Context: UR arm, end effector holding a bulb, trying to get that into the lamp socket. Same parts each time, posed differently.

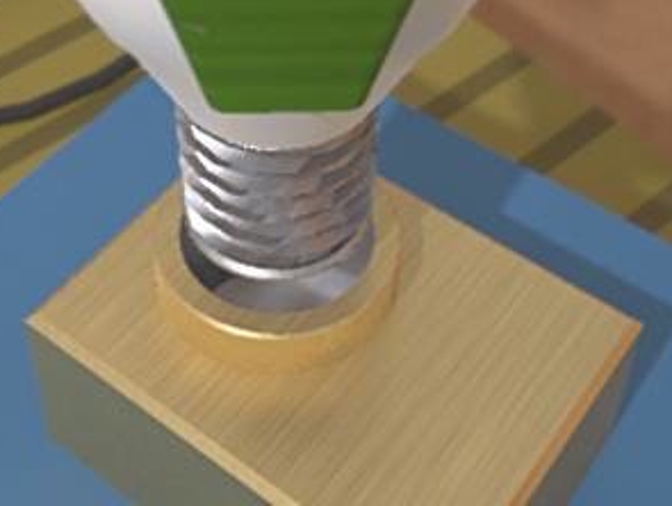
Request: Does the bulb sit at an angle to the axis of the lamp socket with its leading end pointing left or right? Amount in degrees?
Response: 0 degrees
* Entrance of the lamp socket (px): (277, 230)
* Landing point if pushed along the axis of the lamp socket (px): (277, 228)
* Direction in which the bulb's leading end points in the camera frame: [0.00, 0.77, 0.64]
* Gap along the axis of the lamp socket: 4.3 mm

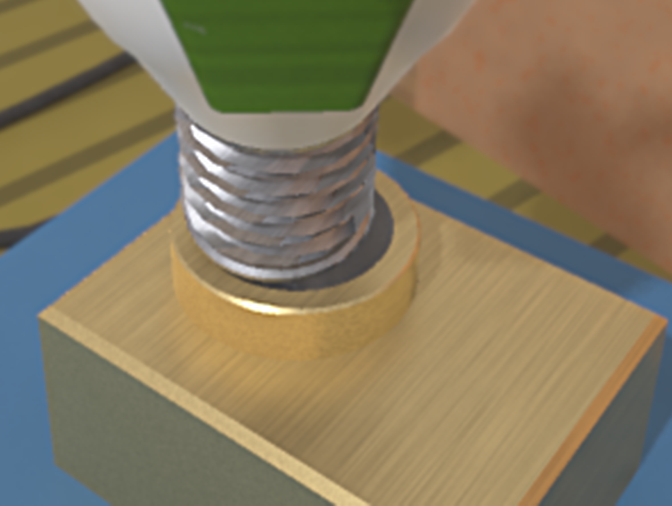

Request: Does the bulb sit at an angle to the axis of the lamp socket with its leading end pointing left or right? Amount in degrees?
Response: 0 degrees
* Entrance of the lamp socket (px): (295, 222)
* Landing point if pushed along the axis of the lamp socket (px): (277, 223)
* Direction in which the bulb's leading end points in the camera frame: [0.00, 0.77, 0.64]
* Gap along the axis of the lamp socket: 2.6 mm

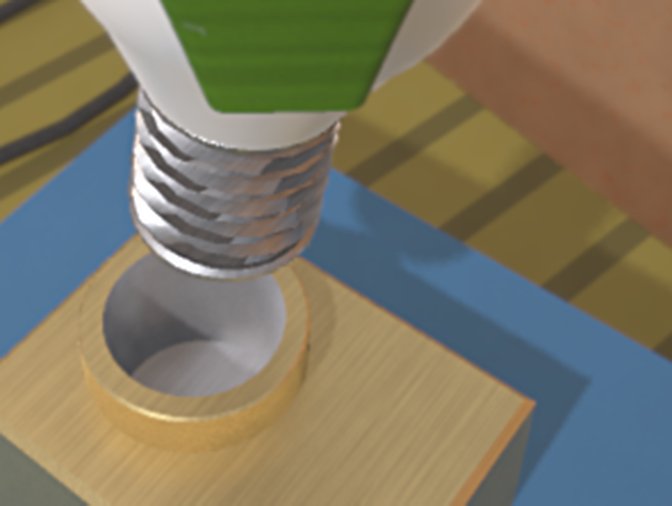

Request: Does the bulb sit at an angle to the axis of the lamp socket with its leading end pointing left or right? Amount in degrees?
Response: Left, 8 degrees
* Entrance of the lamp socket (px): (194, 315)
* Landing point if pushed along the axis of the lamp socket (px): (226, 317)
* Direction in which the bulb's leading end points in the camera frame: [-0.14, 0.77, 0.63]
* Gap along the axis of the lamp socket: 24.6 mm

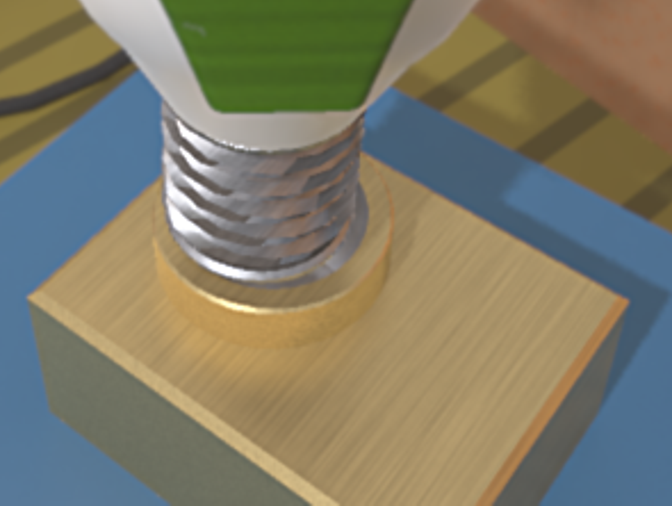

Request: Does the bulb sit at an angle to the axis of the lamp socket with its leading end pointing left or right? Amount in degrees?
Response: Left, 3 degrees
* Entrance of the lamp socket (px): (273, 209)
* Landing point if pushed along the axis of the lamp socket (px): (258, 238)
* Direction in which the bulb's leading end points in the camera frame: [-0.05, 0.77, 0.63]
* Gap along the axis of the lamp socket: 6.0 mm

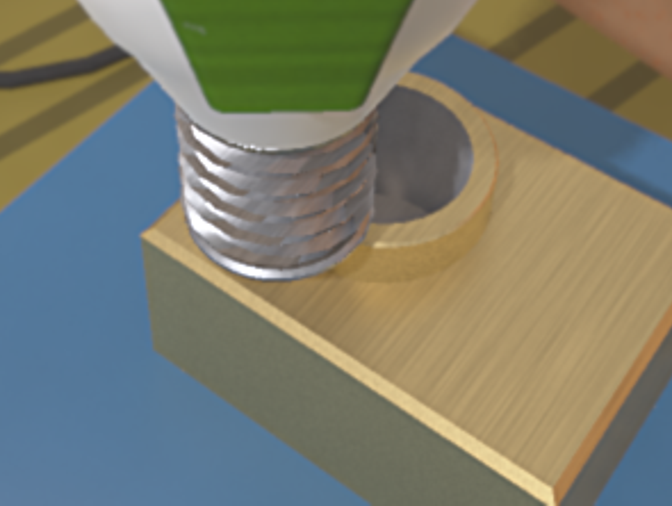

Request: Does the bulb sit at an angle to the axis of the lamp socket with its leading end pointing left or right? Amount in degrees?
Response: 0 degrees
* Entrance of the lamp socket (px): (380, 149)
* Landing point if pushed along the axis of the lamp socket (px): (277, 224)
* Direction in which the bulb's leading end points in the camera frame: [0.00, 0.77, 0.64]
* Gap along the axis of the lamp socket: 3.4 mm

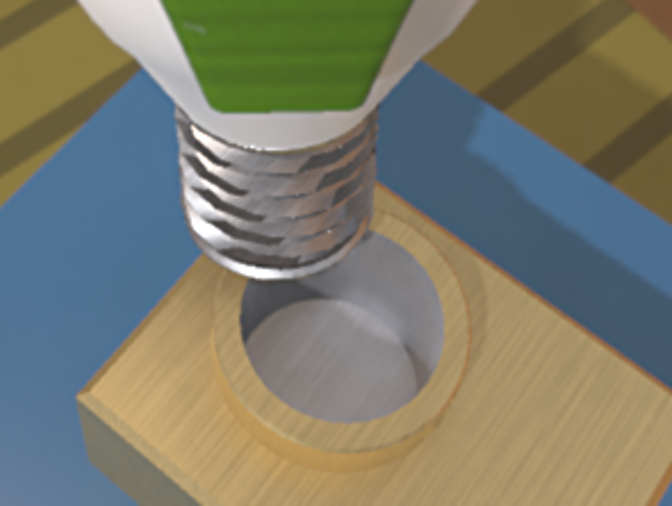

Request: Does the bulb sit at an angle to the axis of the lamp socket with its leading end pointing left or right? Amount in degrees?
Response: Right, 5 degrees
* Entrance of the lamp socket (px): (342, 319)
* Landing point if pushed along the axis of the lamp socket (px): (276, 218)
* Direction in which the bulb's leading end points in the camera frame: [0.00, 0.77, 0.64]
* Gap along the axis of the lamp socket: 3.0 mm

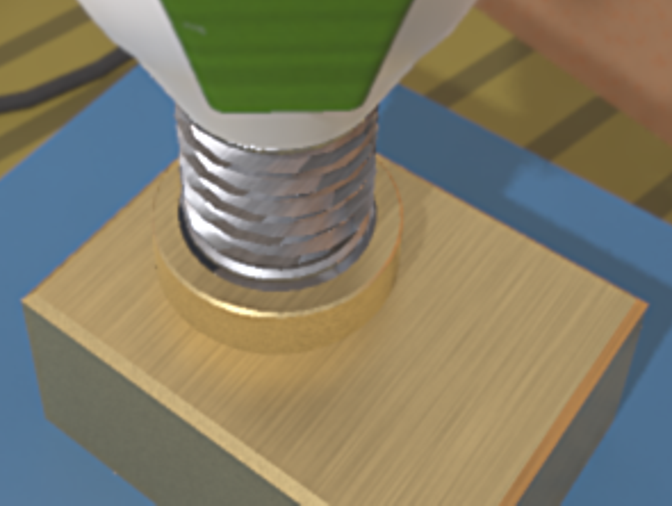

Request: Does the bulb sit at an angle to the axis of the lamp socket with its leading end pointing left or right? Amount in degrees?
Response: 0 degrees
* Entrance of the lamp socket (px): (277, 209)
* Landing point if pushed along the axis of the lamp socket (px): (277, 209)
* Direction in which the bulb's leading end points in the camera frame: [0.00, 0.77, 0.64]
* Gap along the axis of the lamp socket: 0.2 mm

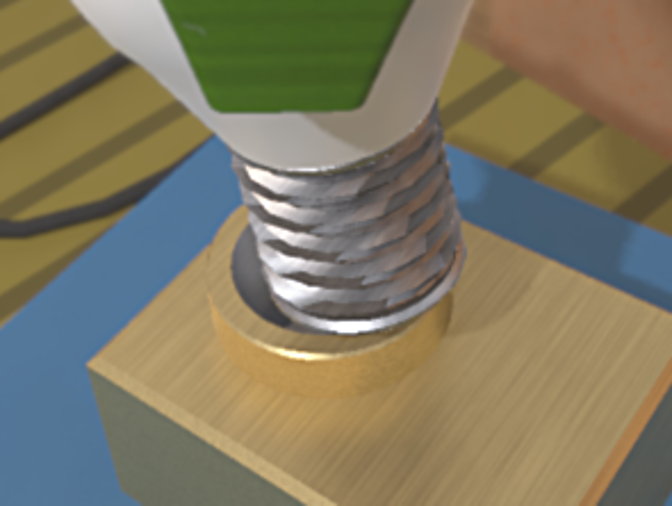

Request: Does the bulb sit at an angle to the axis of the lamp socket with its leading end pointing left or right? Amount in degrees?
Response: Right, 6 degrees
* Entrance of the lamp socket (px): (327, 257)
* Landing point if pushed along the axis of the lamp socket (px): (370, 317)
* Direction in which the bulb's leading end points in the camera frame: [0.21, 0.86, 0.46]
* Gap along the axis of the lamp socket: 9.4 mm
